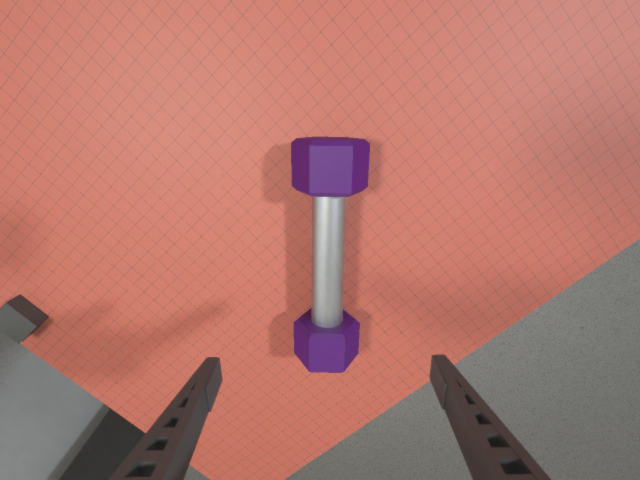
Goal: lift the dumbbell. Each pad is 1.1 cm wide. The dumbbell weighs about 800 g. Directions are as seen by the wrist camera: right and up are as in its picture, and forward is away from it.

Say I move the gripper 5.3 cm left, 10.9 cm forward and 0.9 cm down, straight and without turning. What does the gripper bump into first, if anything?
Nothing

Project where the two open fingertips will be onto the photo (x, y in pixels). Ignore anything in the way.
(187, 324) and (303, 323)

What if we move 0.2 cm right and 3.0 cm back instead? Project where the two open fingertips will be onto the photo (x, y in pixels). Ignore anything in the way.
(200, 405) and (469, 402)

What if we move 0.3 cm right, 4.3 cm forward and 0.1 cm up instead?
(251, 335) and (409, 334)

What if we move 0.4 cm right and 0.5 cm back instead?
(227, 372) and (444, 370)

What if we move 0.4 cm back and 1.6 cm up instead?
(218, 329) and (433, 326)

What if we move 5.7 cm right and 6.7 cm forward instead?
(352, 326) and (493, 324)

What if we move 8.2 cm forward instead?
(258, 320) and (388, 318)

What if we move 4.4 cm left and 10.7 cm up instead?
(106, 90) and (314, 86)

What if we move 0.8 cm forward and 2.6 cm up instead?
(227, 297) and (423, 294)
